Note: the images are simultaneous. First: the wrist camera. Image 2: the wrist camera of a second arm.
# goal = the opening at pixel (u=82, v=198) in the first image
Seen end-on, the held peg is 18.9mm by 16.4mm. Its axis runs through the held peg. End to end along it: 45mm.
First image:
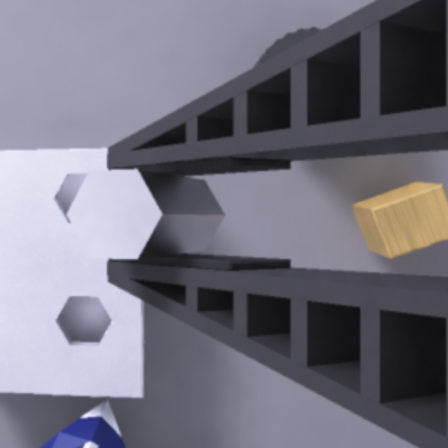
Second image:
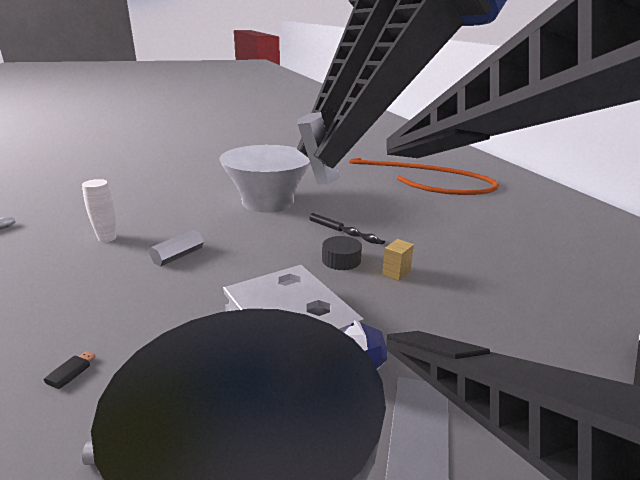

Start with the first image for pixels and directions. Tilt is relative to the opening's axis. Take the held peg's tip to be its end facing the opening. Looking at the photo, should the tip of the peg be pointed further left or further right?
It should be pointed further left.

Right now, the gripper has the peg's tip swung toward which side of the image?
Right

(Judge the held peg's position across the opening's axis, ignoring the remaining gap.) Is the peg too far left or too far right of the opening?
right

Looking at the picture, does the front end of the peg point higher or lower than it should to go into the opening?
lower

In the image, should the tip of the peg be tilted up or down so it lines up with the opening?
up

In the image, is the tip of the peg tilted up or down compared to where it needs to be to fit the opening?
down
